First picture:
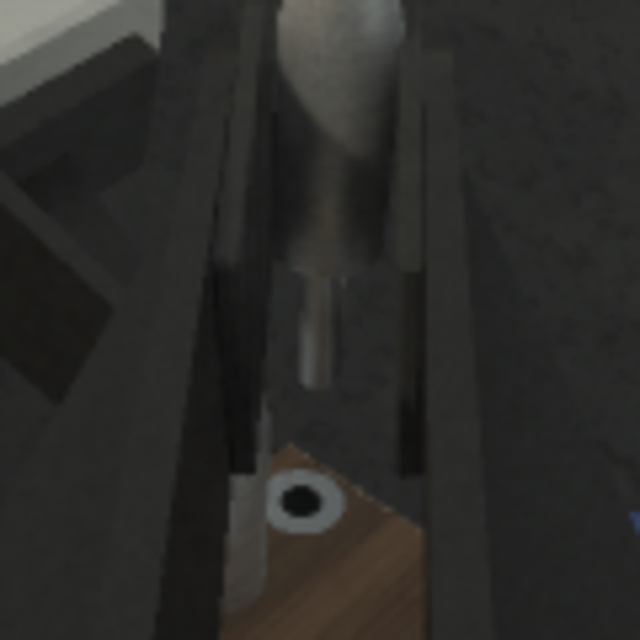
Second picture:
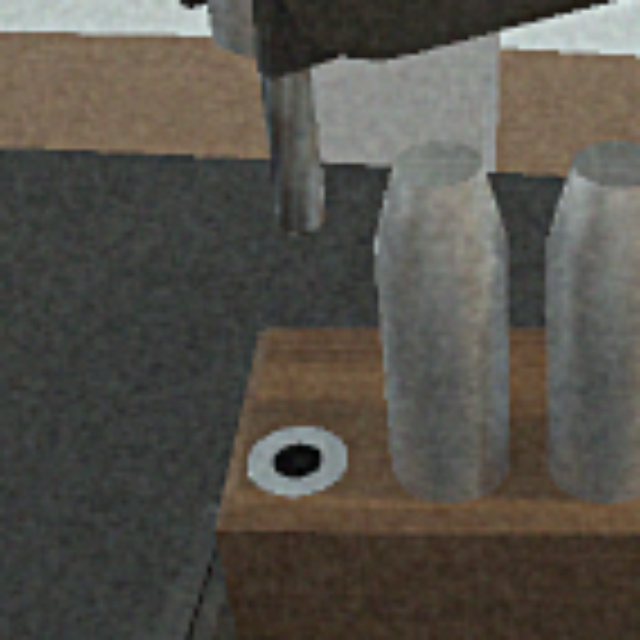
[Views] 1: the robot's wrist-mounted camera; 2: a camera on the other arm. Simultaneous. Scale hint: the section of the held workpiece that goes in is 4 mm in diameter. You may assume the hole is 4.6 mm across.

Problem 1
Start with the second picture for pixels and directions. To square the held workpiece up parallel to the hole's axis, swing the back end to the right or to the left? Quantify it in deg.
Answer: right, 1 degree
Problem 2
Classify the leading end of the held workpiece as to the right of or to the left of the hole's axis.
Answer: right
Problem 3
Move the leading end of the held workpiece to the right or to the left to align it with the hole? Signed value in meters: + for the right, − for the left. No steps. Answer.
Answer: -0.003
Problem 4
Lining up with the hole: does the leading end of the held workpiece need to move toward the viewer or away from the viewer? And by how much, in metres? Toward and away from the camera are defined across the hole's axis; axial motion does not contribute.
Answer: toward, 0.002 m
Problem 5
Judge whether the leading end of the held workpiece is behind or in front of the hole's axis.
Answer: behind
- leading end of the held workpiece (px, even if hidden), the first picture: (317, 378)
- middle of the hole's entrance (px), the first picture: (301, 502)
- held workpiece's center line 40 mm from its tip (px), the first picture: (340, 39)
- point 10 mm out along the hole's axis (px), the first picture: (304, 440)
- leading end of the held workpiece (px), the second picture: (302, 224)
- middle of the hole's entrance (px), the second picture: (297, 460)
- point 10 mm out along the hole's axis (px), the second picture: (285, 374)
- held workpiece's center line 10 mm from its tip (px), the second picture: (290, 117)
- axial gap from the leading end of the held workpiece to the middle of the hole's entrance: 0.023 m
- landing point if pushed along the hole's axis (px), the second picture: (326, 439)
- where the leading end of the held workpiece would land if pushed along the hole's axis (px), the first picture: (308, 528)
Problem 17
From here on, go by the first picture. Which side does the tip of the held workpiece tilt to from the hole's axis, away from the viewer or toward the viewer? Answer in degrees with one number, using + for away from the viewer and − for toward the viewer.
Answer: -1
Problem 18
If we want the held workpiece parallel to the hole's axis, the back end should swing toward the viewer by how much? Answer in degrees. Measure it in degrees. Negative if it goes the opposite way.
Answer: +1
